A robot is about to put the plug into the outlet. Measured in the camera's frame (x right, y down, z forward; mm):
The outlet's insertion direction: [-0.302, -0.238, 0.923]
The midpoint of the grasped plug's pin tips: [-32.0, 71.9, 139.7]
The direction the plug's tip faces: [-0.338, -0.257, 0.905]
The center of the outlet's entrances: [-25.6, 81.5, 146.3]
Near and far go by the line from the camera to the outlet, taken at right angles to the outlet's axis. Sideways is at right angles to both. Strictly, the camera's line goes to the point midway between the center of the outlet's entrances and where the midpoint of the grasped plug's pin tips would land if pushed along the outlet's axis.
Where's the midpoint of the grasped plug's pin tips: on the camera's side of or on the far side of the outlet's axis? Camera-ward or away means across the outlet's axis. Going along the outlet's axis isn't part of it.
camera's side

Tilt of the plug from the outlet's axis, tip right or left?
left

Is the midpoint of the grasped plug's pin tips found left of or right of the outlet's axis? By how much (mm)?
6.5 mm left

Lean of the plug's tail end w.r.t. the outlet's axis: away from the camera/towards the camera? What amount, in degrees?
1° away
